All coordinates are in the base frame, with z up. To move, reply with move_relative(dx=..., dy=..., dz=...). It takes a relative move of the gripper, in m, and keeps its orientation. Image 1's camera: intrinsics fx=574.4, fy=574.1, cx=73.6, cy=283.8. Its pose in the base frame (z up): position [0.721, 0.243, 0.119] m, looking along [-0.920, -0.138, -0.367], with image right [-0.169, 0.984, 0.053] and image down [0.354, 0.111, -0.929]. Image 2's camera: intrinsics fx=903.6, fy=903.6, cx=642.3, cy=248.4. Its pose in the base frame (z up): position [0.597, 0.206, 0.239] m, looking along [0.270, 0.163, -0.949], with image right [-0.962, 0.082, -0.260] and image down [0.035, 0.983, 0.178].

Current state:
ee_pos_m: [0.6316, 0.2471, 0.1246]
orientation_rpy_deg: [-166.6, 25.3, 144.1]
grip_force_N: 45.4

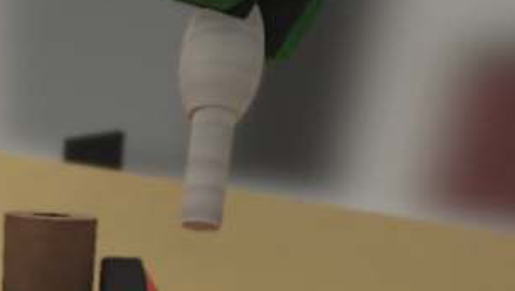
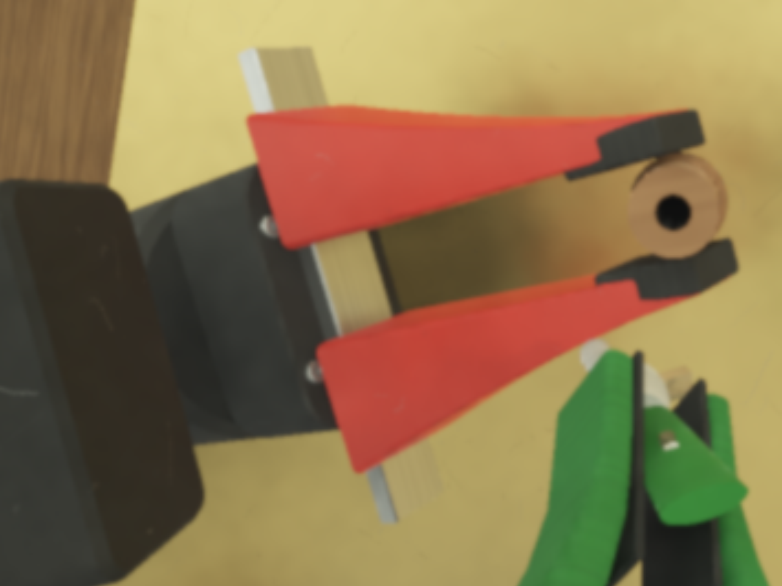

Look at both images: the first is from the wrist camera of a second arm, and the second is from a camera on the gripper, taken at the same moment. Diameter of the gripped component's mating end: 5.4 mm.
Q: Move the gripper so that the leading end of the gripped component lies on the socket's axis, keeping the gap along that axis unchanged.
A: move_relative(dx=-0.0144, dy=-0.0228, dz=-0.0033)
